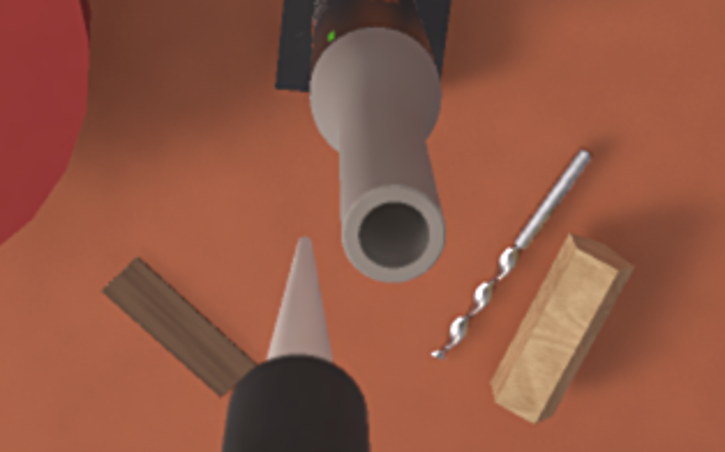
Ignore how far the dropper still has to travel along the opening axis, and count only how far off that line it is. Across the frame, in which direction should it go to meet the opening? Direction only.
right
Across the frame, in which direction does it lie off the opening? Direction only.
left
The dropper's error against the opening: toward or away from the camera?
Toward
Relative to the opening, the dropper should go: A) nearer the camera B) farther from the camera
B
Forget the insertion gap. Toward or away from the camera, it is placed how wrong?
Too much toward the camera
